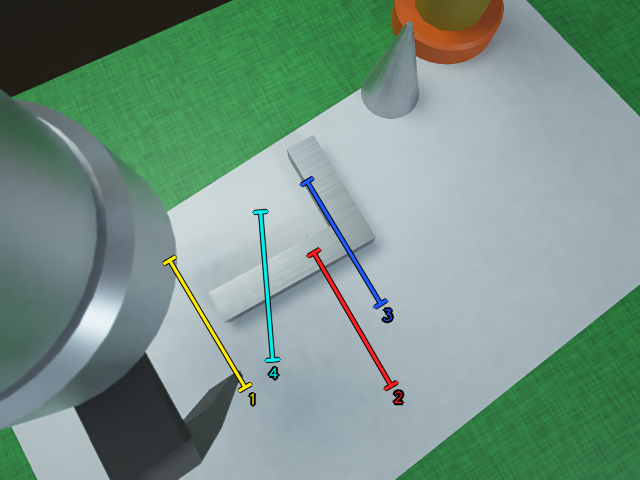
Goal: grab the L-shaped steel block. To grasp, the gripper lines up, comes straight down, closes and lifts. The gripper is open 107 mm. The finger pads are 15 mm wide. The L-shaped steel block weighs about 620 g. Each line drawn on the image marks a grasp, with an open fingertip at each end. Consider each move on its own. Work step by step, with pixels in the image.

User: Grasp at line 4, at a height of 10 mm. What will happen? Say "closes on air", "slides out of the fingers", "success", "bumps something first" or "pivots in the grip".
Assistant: Open fingertips: (260, 211) and (272, 360)
Way in: clear.
The fingers overlap it by 8 mm from their tips.
Width at the pads: 31 mm
Once gripped, the pads press on it about 15° from head-on.
Weight: about 620 g
Center of mass: (304, 235), 44 mm horizontally from the middle of where it's gripped
That's more twist than the pads can resist.
Answer: pivots in the grip

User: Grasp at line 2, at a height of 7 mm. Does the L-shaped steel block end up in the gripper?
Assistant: Open fingertips: (313, 252) and (391, 385)
Way in: a finger hits the L-shaped steel block at (301, 250).
Answer: No.
